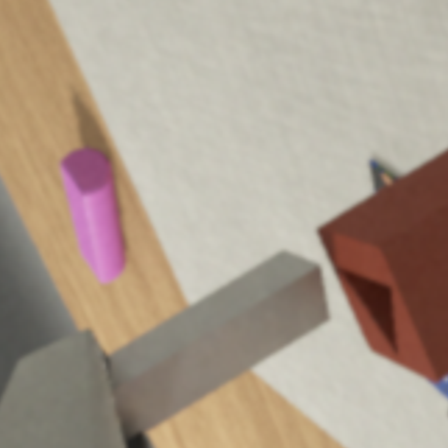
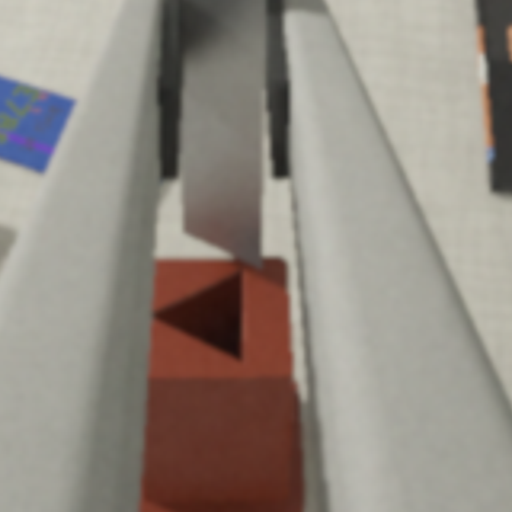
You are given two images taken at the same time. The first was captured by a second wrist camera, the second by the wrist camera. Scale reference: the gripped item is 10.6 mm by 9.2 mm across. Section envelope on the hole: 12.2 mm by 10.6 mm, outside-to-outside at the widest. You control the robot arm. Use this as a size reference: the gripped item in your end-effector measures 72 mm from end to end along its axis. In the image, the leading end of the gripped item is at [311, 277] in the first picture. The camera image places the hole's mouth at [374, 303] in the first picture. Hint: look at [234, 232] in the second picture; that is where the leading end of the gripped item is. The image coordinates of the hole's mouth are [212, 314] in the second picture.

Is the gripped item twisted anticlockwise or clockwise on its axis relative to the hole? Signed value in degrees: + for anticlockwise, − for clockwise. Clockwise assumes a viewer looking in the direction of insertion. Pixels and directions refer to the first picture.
0.0
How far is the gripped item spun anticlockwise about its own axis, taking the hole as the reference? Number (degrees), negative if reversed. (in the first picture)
0.0
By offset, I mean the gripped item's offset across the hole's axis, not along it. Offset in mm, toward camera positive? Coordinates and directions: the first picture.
-7.8 mm
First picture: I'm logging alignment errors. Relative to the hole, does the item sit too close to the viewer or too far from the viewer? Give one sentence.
It sits too far from the viewer.
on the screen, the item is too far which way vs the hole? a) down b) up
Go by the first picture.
b
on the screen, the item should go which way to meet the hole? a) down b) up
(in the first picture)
a
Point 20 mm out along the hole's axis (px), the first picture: [228, 394]
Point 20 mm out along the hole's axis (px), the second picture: [209, 198]
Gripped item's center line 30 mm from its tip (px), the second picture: [233, 45]
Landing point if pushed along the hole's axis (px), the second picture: [234, 244]
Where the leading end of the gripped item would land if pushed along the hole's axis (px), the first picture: [326, 268]
